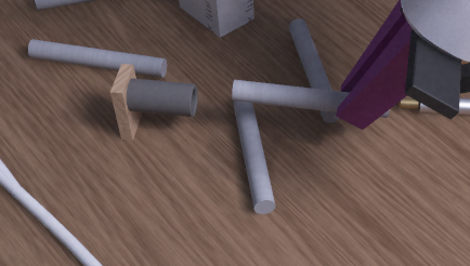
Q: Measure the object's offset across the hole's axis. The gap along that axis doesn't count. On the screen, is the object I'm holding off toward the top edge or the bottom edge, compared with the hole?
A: top
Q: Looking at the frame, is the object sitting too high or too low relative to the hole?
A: Too high
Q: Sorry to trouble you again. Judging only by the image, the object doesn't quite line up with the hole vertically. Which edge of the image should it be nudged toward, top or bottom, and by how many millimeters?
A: Bottom, 7 mm
